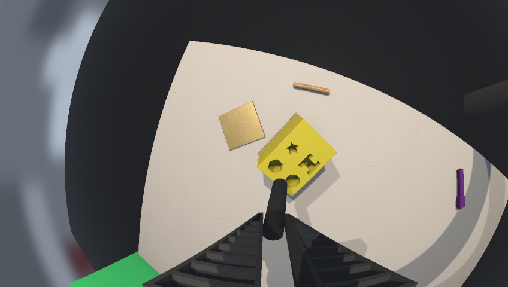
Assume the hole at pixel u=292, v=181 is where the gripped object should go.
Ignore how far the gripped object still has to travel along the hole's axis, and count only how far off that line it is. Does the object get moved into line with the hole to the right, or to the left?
right
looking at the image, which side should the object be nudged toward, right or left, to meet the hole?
right
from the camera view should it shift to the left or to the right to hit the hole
to the right
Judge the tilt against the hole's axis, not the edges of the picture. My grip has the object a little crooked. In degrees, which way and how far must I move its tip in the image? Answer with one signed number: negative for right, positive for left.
7°
